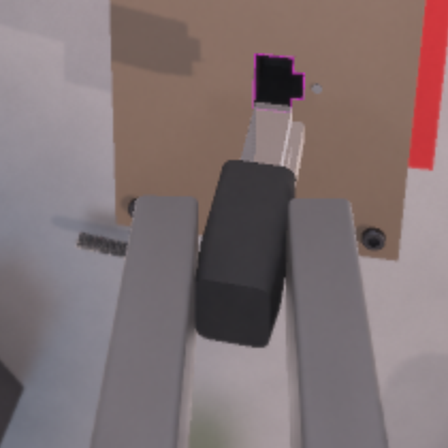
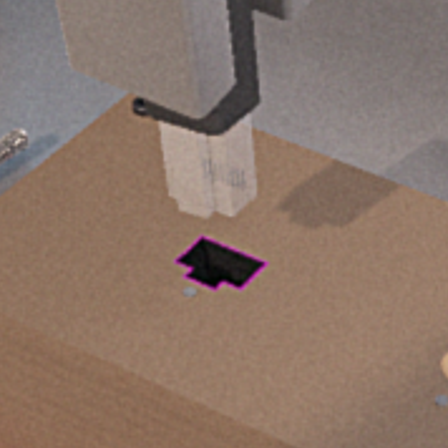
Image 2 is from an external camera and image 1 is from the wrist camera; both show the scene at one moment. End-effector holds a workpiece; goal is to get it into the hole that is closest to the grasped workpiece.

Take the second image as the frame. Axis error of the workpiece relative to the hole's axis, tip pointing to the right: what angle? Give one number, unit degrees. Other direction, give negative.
2

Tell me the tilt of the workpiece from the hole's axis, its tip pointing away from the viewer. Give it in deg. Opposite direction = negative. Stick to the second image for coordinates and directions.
-5

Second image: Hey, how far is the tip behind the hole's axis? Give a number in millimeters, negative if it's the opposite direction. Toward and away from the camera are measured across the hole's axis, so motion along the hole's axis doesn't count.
-2
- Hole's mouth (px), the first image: (273, 83)
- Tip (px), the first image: (273, 128)
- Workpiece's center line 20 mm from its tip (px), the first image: (253, 216)
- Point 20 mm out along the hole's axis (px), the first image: (260, 150)
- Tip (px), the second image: (213, 197)
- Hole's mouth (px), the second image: (221, 262)
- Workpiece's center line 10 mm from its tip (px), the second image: (206, 139)
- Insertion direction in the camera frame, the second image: [-0.04, 0.69, 0.73]
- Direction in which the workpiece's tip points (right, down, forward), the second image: [0.01, 0.74, 0.67]
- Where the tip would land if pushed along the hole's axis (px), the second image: (217, 269)
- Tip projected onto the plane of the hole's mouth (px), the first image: (282, 81)

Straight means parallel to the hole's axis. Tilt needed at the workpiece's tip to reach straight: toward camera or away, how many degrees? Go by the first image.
Away, 5°
